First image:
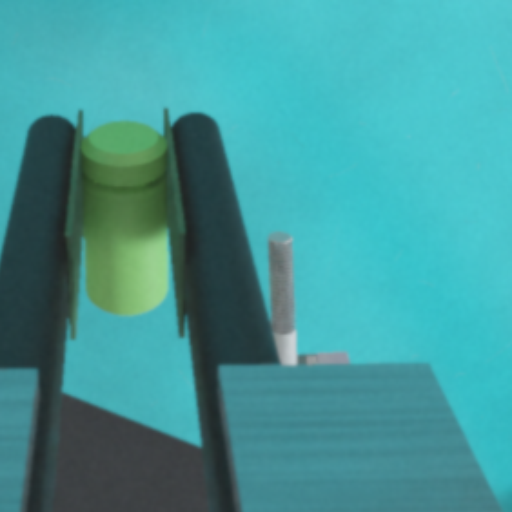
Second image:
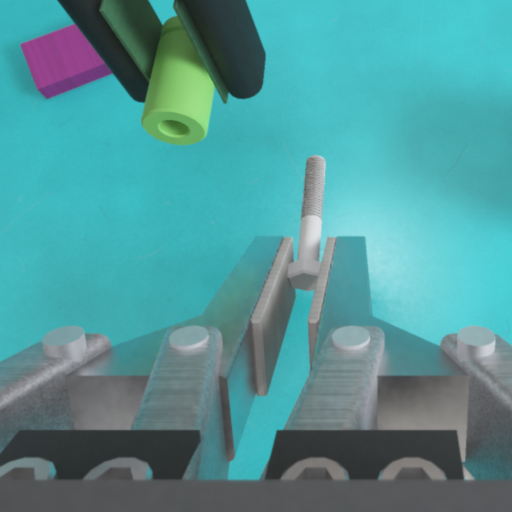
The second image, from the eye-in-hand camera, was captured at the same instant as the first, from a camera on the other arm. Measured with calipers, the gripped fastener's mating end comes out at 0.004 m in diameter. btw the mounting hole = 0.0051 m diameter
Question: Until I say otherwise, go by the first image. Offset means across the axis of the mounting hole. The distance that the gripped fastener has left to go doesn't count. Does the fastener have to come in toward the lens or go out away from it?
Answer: in
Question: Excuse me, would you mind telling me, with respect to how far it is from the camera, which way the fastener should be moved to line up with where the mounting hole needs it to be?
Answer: Nearer the camera
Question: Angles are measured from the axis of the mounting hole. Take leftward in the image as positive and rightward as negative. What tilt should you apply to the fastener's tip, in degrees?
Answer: -3°
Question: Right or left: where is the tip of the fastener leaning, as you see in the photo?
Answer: left
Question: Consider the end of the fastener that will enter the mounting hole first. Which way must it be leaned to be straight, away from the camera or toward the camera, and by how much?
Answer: Toward the camera, 10°
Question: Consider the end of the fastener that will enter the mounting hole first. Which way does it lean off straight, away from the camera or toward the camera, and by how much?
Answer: Away from the camera, 10°
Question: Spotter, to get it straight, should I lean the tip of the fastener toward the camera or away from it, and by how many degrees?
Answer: Toward the camera, 10°
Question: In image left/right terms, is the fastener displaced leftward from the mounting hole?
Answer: No
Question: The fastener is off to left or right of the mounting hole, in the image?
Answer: Right
